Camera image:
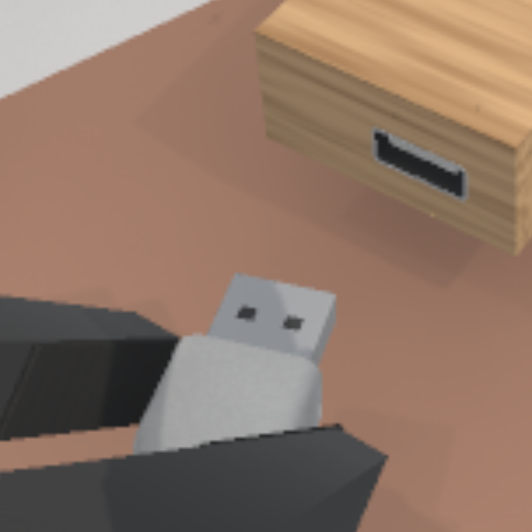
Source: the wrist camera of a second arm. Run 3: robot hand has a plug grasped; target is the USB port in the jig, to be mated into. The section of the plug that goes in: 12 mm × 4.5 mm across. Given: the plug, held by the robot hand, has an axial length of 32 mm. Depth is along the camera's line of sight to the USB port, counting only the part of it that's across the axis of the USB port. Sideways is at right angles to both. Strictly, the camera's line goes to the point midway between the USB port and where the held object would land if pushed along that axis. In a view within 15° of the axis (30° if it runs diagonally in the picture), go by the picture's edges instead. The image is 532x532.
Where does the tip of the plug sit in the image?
[285, 295]
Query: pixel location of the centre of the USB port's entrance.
[419, 164]
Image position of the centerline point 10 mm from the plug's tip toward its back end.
[258, 361]
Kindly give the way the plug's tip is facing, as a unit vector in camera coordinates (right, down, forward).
[0.24, -0.53, 0.81]
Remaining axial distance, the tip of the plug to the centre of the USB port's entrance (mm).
22.6 mm
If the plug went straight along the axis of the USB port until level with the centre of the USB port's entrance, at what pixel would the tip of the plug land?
[397, 169]
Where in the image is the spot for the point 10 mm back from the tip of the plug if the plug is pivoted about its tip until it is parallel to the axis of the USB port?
[231, 357]
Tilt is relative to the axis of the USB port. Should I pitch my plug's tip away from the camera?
No.
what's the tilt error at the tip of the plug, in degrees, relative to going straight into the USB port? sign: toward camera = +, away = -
-14°
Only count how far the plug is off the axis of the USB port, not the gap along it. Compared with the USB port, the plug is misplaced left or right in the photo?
Left
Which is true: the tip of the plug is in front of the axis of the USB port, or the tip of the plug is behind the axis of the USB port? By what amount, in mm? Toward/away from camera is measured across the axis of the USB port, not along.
Behind, 4.0 mm
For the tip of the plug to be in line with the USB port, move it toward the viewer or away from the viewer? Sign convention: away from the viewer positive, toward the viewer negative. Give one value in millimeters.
-4.0
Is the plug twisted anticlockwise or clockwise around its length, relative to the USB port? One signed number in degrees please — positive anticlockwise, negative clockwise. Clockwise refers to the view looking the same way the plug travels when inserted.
-2
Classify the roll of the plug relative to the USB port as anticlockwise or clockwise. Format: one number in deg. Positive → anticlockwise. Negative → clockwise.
-2
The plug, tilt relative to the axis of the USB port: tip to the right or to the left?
Left
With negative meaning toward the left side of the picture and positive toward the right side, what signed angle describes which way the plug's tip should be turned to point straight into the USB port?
+14°
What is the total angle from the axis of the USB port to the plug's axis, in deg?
20°
